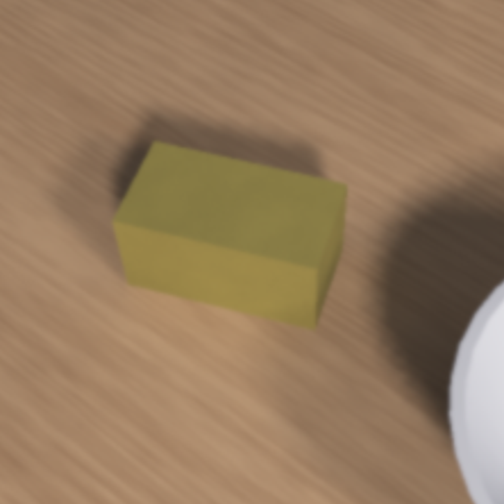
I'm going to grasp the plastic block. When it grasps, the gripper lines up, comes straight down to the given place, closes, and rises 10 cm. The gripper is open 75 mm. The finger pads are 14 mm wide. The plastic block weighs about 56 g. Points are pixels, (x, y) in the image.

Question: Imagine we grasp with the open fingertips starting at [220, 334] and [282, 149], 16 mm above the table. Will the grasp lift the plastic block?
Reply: Yes
